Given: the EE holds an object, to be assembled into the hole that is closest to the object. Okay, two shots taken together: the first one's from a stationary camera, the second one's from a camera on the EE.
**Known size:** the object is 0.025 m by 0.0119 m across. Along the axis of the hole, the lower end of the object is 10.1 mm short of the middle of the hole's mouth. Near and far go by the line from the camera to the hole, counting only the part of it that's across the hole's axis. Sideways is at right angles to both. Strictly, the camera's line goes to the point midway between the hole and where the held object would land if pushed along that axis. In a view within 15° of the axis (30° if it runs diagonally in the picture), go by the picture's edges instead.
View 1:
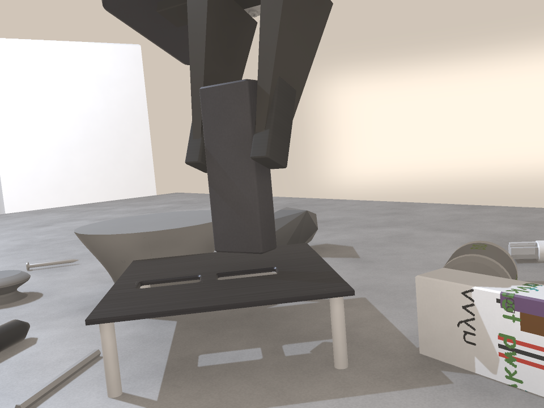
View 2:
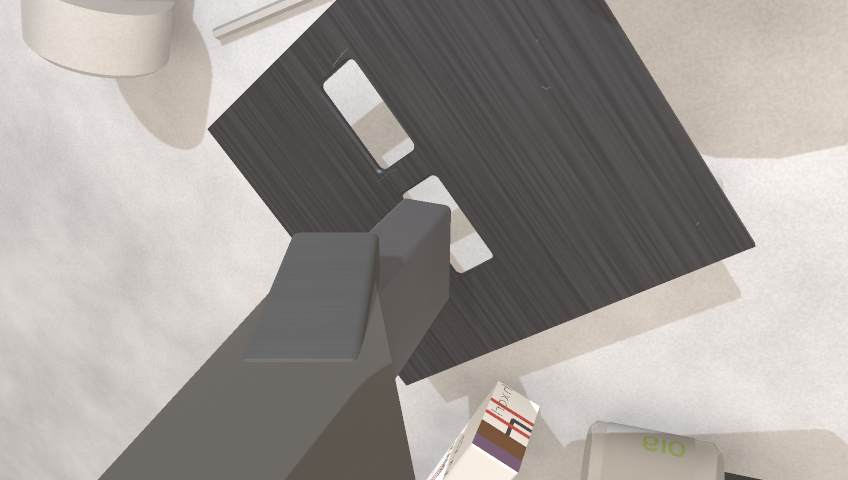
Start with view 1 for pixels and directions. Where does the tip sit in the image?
(245, 250)
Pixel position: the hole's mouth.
(247, 273)
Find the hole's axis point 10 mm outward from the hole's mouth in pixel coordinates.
(245, 250)
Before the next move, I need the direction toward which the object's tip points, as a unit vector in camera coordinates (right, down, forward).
[0.08, 0.99, 0.10]
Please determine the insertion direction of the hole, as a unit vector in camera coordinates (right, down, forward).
[0.08, 0.99, 0.10]
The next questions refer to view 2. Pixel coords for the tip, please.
(427, 249)
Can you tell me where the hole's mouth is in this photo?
(445, 228)
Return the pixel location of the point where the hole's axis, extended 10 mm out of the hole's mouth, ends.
(430, 246)
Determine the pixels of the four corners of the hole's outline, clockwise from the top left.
(397, 197), (434, 174), (494, 259), (456, 278)
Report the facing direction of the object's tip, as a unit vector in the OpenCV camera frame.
[0.37, -0.44, 0.82]
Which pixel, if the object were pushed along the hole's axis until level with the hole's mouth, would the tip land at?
(442, 230)
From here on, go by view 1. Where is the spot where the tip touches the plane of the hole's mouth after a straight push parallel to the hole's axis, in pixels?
(247, 274)
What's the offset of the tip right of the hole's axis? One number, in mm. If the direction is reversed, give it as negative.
0
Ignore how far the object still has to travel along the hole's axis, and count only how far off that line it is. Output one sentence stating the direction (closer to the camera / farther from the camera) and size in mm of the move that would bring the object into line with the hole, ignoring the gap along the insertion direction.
Move it 1 mm farther from the camera.
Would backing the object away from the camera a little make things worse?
No
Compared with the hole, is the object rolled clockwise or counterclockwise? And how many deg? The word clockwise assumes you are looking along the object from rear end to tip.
39 degrees clockwise
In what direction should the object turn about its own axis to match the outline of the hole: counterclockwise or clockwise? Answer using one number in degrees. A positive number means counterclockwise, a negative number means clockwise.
+39
